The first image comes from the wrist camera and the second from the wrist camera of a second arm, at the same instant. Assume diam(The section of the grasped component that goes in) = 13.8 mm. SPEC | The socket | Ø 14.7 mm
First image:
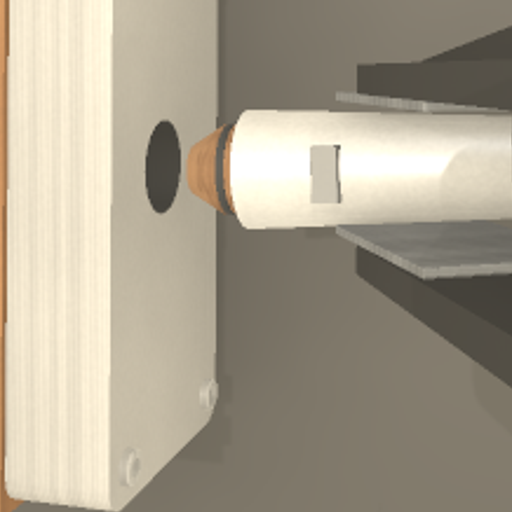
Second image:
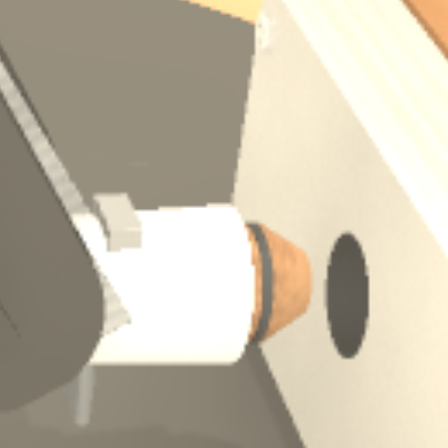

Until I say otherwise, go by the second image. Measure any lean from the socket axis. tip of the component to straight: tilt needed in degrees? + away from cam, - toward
-3°

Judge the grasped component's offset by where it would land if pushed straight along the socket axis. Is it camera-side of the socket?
Yes.

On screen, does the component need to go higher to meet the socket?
No

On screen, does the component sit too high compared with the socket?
Yes
